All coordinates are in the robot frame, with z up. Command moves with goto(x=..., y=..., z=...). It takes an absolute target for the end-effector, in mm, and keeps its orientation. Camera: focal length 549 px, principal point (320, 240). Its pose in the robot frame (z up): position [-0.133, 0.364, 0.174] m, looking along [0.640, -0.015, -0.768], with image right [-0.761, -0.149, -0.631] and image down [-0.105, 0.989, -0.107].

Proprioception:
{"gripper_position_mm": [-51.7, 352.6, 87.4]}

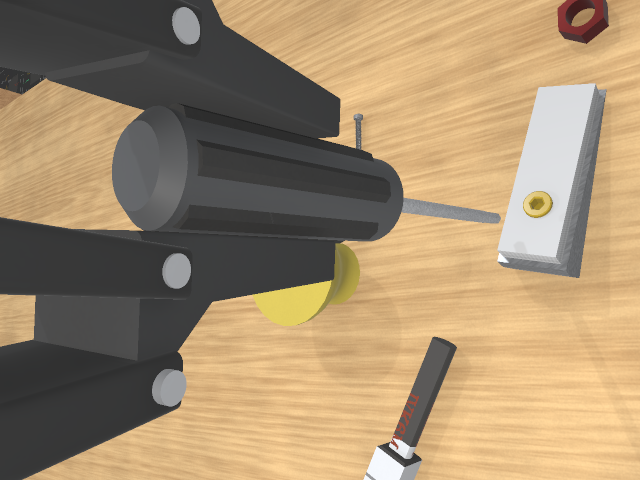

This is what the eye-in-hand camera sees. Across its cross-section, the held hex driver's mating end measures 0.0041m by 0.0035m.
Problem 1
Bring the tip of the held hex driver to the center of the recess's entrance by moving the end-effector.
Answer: goto(x=-60.7, y=344.4, z=74.7)
